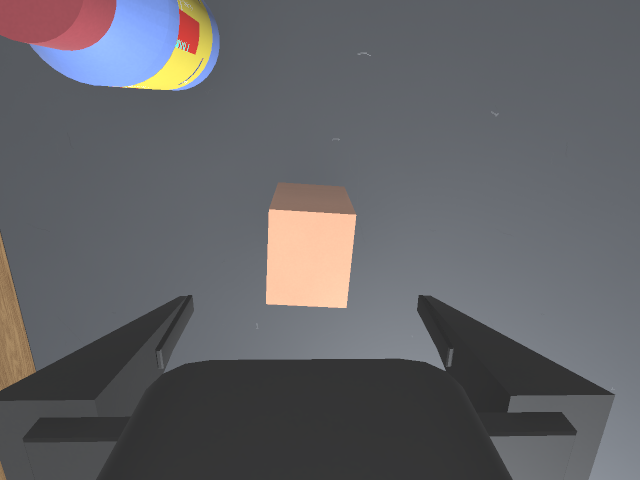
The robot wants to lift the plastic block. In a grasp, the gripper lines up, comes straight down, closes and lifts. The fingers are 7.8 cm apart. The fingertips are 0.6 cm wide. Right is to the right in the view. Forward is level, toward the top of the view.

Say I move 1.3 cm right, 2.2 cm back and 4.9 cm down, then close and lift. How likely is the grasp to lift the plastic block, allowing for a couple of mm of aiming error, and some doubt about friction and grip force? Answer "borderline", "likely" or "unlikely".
unlikely

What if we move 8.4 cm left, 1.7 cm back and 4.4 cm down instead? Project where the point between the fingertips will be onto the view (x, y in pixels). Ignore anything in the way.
[125, 293]

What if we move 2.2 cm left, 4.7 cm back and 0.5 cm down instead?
[252, 401]

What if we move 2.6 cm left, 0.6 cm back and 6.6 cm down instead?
[255, 252]

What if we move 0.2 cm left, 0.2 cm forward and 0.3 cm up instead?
[301, 301]

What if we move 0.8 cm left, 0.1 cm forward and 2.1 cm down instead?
[286, 274]

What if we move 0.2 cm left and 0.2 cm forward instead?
[299, 296]

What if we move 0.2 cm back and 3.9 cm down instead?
[306, 264]

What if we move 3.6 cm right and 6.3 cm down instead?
[378, 241]
